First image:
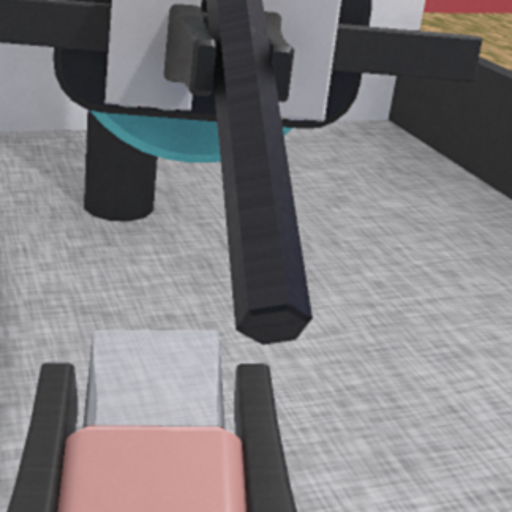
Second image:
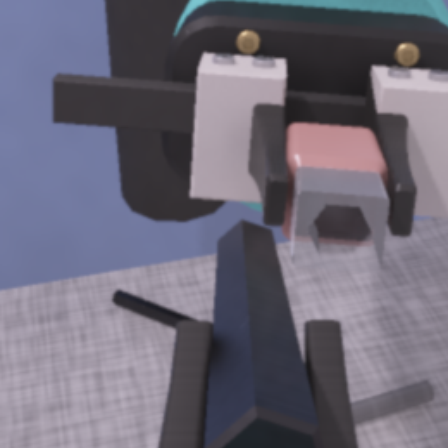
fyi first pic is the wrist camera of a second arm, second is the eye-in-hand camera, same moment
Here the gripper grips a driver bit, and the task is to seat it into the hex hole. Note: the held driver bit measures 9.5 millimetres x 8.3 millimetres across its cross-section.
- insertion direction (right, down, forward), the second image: [0.03, -0.27, 0.96]
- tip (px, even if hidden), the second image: (247, 249)
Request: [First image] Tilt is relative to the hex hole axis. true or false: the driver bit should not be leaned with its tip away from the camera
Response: true
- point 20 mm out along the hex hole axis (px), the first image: (158, 249)
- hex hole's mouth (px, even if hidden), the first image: (156, 368)
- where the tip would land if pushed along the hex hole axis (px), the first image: (280, 374)
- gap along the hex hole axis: 7.0 mm
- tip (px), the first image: (274, 328)
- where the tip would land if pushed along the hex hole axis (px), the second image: (248, 231)
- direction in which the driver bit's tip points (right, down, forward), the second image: [-0.01, -0.08, 1.00]
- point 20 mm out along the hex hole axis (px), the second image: (351, 289)
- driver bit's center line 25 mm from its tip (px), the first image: (255, 174)
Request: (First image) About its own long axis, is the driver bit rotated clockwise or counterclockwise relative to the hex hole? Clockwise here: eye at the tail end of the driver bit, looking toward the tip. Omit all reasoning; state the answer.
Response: clockwise
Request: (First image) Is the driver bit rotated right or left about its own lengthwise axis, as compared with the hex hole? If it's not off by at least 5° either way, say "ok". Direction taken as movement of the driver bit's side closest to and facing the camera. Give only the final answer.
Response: left
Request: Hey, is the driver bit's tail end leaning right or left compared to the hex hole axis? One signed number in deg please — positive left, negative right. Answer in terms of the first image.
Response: +1
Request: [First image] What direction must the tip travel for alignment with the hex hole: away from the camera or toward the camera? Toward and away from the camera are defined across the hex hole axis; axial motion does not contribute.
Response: toward
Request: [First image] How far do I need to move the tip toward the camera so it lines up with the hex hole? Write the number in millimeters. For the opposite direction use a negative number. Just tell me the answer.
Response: +2.0
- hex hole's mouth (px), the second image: (340, 232)
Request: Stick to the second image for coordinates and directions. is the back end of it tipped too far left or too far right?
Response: right
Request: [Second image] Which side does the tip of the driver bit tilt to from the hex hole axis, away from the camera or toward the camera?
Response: away
